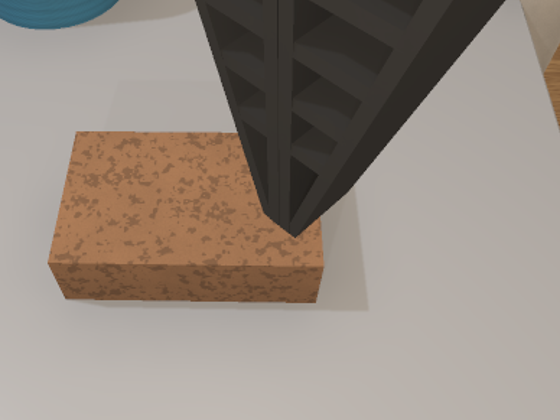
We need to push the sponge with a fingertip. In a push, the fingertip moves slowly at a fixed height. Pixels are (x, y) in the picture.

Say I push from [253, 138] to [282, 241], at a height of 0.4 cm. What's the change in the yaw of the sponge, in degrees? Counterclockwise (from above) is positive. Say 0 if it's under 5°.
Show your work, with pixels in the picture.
In the picture, it goes mostly down.
The center of mass is at [192, 214]. Projected to the push's height, it's at [193, 228].
The push's line passes right of the center of mass.
Pushing down, right of the center of mass, turns it clockwise.
Answer: -40
